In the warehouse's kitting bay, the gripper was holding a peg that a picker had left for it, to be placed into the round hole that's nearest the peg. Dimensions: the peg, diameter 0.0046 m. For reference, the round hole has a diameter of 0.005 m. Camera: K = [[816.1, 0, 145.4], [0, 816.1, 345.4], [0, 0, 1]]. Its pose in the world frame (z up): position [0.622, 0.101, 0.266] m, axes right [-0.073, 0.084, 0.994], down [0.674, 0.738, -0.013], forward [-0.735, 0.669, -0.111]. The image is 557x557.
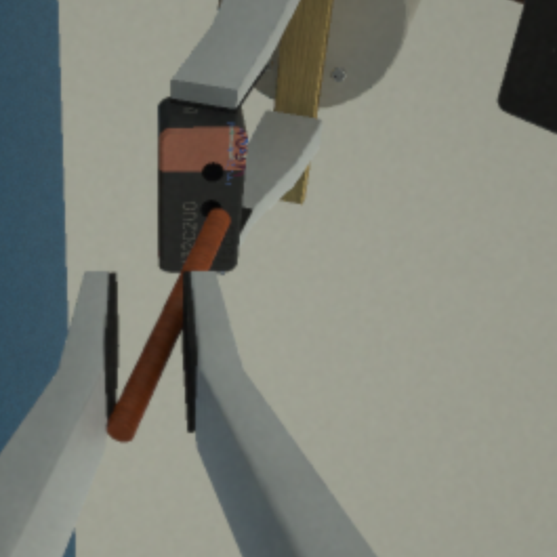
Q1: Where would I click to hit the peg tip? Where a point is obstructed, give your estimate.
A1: x=219, y=217
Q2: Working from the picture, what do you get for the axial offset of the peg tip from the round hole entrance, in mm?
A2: 19.9 mm
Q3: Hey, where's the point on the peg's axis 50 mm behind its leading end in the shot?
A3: x=141, y=384
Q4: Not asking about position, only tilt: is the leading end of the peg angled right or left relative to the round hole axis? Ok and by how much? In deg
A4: right, 18°
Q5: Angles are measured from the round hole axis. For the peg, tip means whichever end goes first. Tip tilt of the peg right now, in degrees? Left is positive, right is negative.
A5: -18°
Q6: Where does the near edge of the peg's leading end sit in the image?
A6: x=218, y=207
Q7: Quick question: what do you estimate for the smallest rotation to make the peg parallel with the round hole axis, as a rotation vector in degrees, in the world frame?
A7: [0, -19, 1]
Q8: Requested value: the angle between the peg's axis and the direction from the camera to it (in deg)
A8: 36°
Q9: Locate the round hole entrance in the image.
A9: x=212, y=172
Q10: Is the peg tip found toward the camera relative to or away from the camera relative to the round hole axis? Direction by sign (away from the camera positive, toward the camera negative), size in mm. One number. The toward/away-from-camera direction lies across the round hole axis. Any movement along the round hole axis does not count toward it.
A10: -1.1
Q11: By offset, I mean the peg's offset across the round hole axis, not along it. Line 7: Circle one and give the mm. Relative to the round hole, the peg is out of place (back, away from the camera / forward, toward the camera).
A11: Forward, toward the camera, 1.1 mm
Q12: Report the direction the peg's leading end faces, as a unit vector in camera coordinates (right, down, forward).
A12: [0.31, -0.65, 0.69]
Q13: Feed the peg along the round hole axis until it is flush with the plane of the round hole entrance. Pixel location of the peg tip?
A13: x=213, y=167
